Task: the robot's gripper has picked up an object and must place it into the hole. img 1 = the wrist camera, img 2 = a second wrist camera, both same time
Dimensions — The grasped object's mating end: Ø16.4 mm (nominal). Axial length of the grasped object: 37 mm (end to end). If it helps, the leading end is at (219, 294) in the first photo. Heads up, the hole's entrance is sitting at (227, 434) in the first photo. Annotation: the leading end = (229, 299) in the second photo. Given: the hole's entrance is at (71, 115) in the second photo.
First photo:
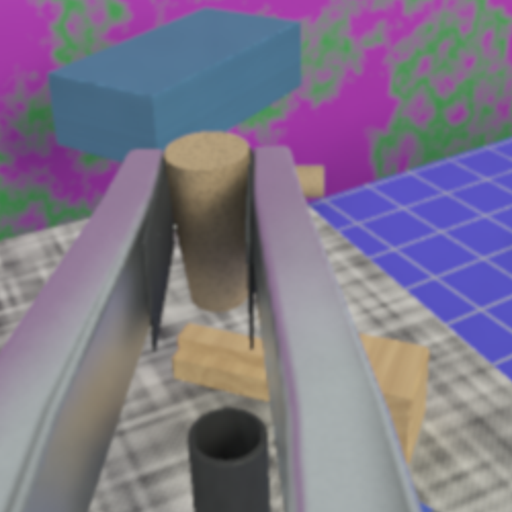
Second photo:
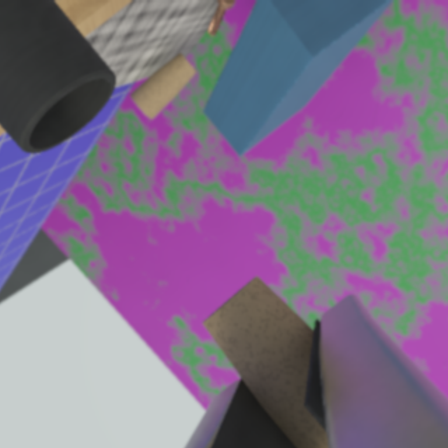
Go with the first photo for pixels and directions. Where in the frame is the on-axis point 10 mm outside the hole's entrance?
(225, 402)

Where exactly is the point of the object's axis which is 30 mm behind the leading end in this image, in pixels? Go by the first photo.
(209, 177)

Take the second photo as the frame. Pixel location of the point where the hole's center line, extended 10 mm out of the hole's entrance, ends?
(112, 163)

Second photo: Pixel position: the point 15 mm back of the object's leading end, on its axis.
(284, 362)

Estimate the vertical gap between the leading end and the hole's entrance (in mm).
39.9 mm

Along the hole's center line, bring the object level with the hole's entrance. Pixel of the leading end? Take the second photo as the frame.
(73, 115)

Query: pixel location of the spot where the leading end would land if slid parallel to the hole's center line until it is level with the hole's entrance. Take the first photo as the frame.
(228, 431)

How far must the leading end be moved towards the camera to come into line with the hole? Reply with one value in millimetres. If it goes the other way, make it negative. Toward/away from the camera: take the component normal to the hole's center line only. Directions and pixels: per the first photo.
1.1

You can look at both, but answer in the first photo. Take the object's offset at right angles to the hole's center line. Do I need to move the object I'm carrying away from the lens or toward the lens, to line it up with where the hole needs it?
I need to move it toward the lens.

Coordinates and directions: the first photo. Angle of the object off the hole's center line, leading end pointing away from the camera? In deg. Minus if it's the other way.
2

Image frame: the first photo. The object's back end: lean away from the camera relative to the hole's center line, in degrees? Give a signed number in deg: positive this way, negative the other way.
-2

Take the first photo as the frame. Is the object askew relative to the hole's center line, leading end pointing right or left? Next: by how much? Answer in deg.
right, 1 degree

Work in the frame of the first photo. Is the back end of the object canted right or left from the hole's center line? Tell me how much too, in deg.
left, 1 degree
